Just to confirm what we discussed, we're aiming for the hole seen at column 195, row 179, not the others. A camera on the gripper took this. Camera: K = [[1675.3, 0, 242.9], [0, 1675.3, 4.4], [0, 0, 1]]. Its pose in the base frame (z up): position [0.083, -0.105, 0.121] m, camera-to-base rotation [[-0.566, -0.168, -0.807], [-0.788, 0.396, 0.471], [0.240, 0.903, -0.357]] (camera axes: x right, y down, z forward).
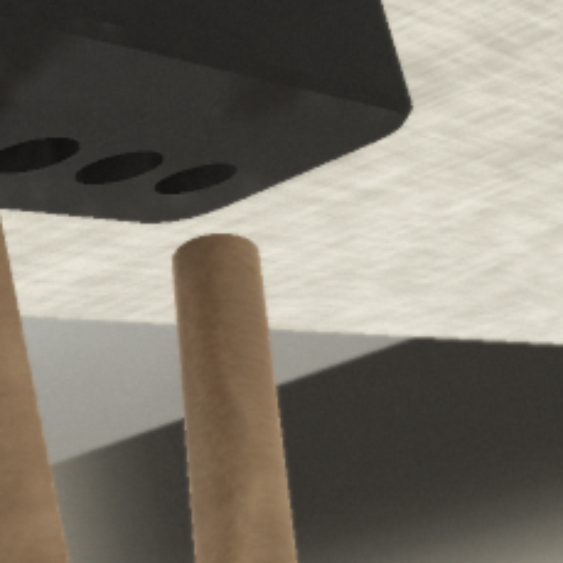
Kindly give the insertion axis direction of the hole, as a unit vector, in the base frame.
[0.00, 0.00, -1.00]

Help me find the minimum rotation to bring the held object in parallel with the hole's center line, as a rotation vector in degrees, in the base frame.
[-5, -21, 0]

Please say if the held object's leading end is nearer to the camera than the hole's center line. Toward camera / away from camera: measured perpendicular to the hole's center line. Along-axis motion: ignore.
Yes

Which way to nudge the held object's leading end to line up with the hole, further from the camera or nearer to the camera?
Further

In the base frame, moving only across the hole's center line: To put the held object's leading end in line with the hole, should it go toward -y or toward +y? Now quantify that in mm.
2.8 mm +y

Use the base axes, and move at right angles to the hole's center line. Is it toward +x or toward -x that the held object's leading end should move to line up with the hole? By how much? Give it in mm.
4.1 mm -x

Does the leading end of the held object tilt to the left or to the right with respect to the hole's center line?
Right

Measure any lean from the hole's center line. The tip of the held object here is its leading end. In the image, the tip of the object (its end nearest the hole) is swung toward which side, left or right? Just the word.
right

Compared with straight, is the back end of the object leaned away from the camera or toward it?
Toward the camera

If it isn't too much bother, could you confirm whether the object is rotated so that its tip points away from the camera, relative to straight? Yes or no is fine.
Yes

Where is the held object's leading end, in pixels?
(215, 258)

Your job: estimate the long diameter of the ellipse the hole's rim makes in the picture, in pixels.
86

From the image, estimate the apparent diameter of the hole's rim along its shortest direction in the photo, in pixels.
23

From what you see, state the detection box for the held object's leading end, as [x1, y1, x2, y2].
[171, 233, 259, 282]

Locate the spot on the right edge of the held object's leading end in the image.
(259, 251)

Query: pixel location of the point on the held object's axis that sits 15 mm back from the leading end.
(232, 424)

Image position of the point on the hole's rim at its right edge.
(237, 168)

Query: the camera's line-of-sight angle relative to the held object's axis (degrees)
57

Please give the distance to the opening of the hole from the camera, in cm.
14.6 cm

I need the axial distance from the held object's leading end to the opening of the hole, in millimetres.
8.3

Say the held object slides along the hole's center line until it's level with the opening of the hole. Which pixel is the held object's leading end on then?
(192, 163)

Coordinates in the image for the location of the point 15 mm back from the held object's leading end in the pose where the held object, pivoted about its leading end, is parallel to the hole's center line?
(260, 440)
